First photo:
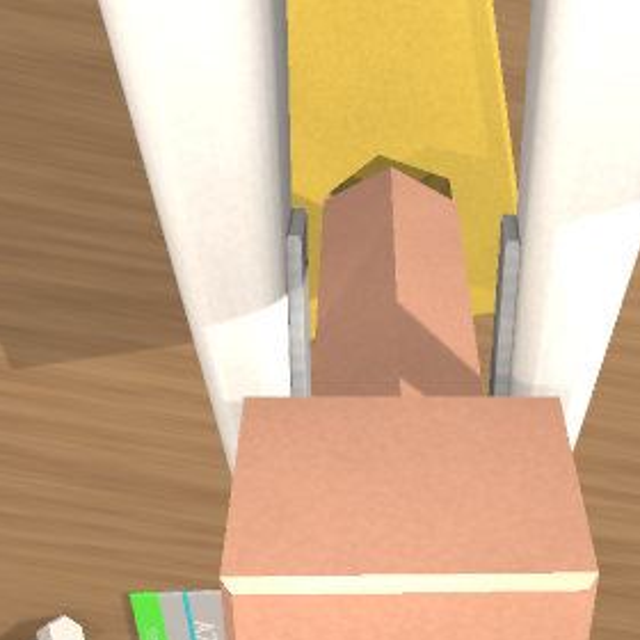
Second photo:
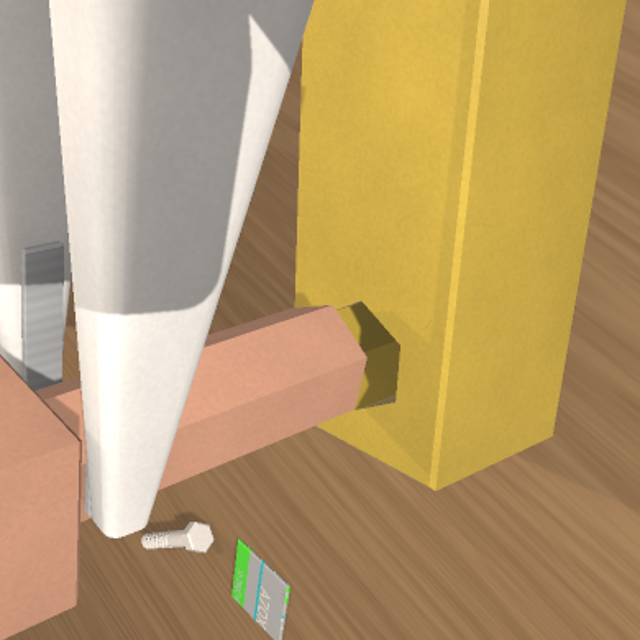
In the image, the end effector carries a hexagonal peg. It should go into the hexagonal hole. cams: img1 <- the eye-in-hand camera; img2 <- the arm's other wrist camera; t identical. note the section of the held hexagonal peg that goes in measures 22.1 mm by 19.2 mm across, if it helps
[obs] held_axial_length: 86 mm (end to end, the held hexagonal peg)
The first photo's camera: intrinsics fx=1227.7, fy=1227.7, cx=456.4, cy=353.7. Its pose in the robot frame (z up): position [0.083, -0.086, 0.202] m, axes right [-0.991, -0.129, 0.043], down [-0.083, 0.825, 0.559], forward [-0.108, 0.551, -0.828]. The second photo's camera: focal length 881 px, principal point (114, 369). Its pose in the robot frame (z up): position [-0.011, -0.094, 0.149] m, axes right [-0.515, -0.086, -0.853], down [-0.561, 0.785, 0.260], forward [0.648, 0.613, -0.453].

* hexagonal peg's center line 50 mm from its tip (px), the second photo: (87, 443)
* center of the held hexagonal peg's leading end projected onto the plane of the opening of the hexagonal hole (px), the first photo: (389, 206)
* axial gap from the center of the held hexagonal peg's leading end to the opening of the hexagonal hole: 9 mm
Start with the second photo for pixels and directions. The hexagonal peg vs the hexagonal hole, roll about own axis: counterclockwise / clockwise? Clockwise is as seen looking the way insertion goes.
clockwise
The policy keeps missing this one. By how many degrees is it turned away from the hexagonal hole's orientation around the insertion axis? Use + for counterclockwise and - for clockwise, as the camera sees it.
-11°
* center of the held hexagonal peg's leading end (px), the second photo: (322, 357)
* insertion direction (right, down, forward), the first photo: [-0.04, -0.56, 0.83]
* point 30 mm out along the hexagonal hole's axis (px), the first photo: (391, 326)
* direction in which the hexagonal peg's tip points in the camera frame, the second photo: [0.84, -0.27, 0.46]
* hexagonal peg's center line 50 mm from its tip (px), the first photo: (397, 450)
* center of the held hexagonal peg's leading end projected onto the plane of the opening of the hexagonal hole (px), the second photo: (359, 345)
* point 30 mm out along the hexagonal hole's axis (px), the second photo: (231, 401)
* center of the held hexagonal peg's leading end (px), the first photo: (389, 235)
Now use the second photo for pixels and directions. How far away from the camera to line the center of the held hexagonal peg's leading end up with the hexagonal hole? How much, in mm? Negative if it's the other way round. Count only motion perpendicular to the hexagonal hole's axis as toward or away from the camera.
1
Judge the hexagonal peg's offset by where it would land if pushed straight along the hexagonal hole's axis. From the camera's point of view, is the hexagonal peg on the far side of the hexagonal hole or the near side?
The near side
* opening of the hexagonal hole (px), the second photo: (358, 357)
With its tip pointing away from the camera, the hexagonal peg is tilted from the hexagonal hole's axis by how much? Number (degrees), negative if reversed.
1
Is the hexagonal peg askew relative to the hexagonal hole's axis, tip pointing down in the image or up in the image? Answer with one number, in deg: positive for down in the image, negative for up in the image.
-1
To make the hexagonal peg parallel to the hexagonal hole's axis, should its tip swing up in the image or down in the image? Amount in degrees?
down, 1 degree
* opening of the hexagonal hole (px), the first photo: (391, 221)
